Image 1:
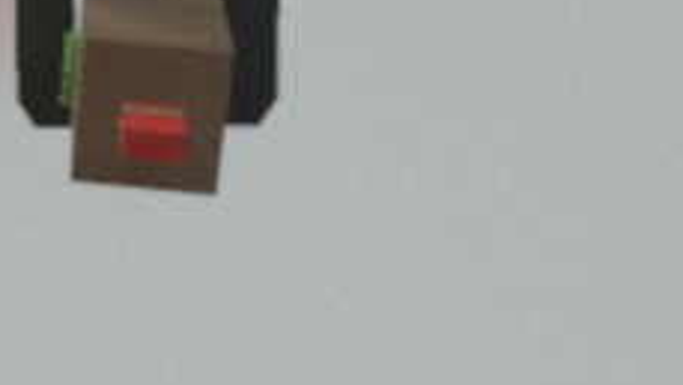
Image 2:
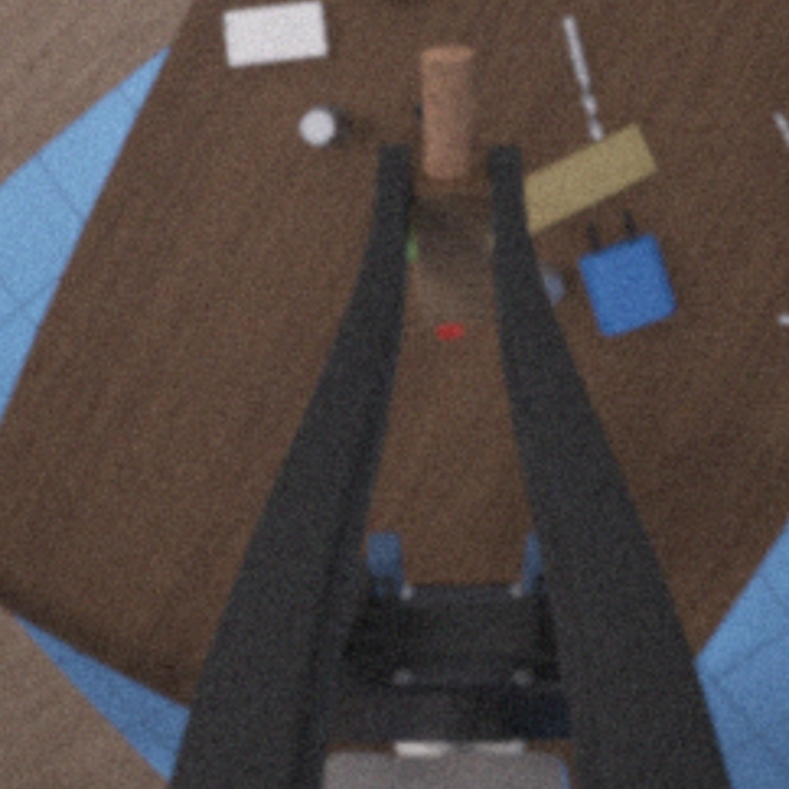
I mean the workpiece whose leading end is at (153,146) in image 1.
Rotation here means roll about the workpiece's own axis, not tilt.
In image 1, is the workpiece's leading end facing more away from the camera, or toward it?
Toward
